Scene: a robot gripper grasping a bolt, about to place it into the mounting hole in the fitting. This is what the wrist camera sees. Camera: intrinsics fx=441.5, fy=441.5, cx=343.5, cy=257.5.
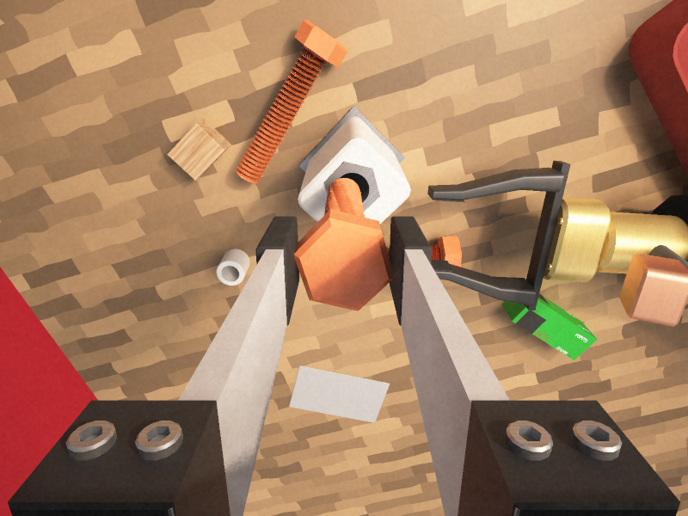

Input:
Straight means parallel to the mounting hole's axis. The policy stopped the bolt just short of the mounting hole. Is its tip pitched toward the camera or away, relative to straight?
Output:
Its tip is pitched away from the camera.

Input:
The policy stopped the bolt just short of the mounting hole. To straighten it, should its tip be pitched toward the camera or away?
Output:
Its tip should be pitched toward the camera.

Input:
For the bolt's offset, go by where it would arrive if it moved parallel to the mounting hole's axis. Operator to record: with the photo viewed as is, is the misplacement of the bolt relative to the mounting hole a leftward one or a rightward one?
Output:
Leftward

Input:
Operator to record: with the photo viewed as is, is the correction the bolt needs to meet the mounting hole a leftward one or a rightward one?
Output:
Rightward
